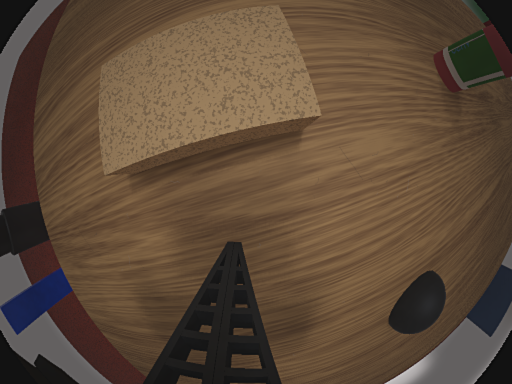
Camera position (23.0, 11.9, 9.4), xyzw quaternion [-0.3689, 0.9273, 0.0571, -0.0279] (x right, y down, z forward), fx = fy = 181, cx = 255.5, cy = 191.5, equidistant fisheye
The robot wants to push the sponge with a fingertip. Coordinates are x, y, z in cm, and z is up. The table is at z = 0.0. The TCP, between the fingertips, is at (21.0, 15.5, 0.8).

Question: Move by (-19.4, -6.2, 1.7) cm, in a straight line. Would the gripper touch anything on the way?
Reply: Yes.
